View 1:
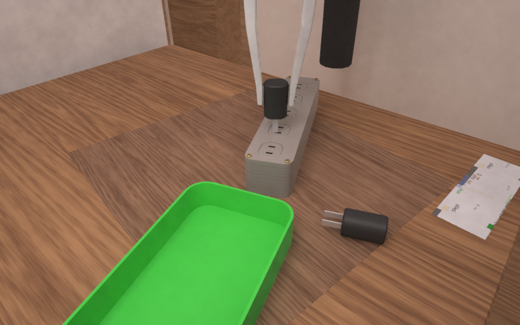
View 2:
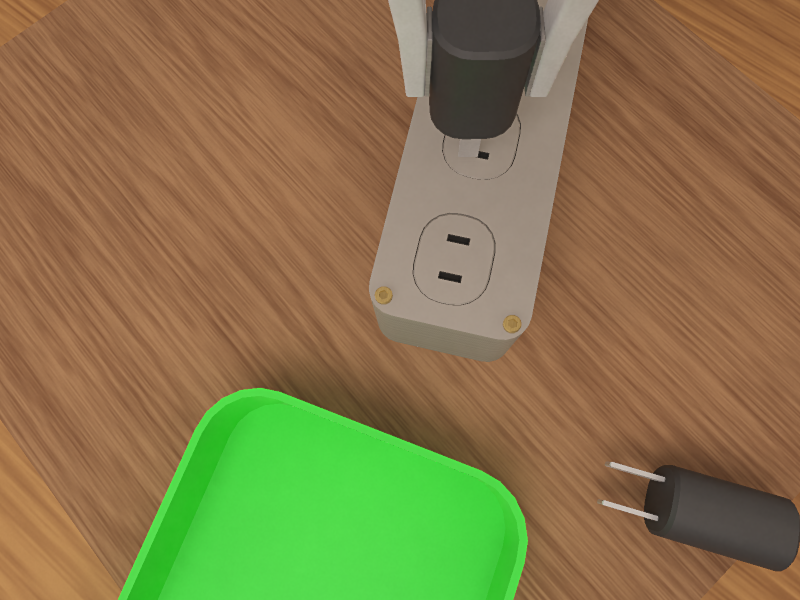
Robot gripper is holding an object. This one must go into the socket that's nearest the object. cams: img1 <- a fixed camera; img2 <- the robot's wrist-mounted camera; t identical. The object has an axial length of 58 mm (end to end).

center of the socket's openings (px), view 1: (279, 130)
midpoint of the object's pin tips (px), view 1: (275, 129)
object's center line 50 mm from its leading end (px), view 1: (275, 88)
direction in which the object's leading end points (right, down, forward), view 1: [0.01, 0.82, 0.57]
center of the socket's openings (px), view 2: (481, 137)
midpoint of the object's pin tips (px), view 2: (467, 137)
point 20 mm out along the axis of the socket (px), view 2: (488, 103)
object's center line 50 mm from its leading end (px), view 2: (483, 35)
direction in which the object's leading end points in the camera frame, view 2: [0.02, 0.25, 0.97]
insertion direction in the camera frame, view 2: [0.02, 0.25, 0.97]
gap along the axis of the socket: 1.3 mm
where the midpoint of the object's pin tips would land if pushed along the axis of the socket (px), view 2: (466, 139)
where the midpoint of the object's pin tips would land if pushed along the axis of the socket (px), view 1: (275, 130)
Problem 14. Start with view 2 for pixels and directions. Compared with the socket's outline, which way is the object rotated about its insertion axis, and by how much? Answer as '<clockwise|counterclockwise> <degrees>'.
counterclockwise 13
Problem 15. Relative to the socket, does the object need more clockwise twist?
Yes.
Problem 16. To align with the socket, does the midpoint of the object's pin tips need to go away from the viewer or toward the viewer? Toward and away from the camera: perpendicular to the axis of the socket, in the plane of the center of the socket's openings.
away
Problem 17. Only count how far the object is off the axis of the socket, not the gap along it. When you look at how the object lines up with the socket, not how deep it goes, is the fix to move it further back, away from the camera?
Yes
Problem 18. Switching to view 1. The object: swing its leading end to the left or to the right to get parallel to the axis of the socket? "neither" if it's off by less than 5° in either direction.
neither
